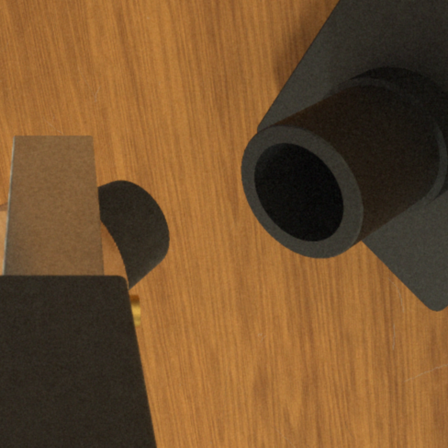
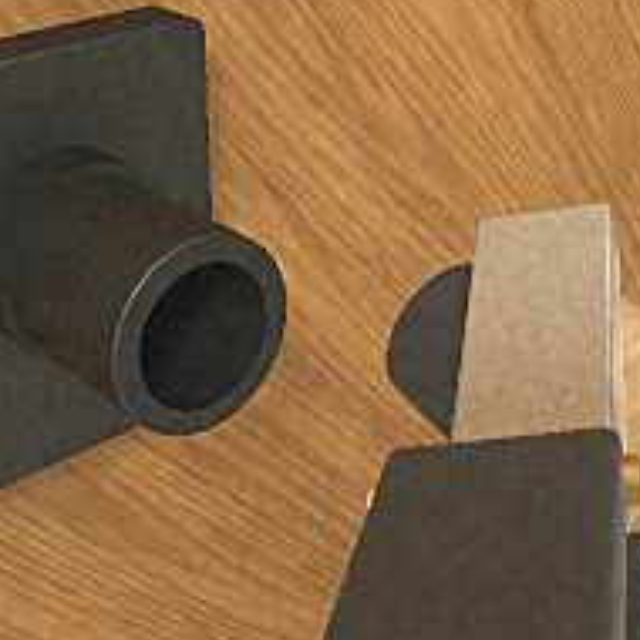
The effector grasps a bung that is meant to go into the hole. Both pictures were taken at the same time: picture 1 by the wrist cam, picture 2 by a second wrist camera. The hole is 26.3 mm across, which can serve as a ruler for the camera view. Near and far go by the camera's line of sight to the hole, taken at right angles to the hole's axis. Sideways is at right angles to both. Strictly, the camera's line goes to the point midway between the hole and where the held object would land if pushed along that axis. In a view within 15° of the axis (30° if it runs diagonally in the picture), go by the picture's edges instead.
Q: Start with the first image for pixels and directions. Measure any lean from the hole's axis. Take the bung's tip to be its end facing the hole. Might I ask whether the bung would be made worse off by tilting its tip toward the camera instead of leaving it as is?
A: No
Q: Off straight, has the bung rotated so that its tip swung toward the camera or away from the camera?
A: Away from the camera
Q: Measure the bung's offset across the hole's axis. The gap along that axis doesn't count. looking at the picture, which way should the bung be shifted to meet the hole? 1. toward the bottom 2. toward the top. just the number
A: 1
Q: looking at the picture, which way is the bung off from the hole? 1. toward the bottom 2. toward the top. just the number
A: 2
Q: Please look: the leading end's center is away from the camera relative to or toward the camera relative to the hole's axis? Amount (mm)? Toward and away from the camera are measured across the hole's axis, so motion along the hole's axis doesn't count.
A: away, 15.1 mm
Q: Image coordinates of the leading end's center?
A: (131, 224)
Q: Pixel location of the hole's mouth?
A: (296, 192)
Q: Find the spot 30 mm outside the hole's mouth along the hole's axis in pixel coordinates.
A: (216, 239)
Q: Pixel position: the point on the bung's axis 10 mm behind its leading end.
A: (104, 240)
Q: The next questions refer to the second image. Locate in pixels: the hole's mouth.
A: (205, 337)
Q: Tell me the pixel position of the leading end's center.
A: (445, 331)
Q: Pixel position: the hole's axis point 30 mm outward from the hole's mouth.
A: (327, 411)
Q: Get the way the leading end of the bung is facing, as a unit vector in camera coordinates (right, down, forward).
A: [-0.72, -0.40, 0.57]
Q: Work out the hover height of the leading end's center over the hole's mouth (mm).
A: 38.2 mm
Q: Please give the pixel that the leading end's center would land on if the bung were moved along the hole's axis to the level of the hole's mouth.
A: (280, 250)
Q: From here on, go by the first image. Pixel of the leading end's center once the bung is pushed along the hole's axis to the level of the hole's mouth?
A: (235, 170)
